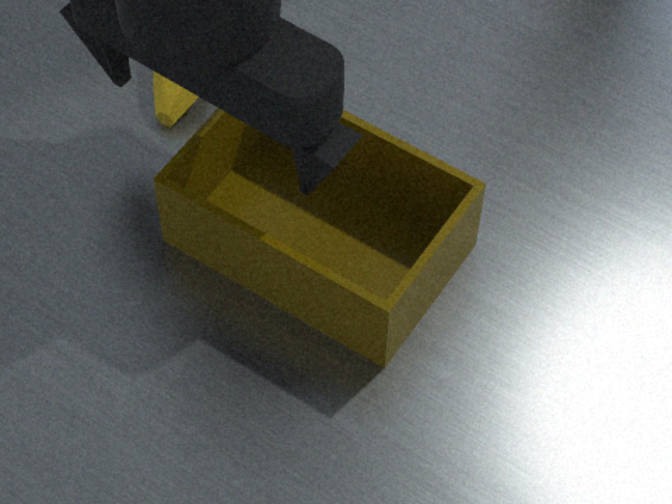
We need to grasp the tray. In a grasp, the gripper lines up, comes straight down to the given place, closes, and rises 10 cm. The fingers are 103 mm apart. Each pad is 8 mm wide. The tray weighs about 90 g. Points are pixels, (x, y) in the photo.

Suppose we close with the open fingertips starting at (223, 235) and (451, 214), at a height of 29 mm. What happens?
A finger hits the tray on the way in.
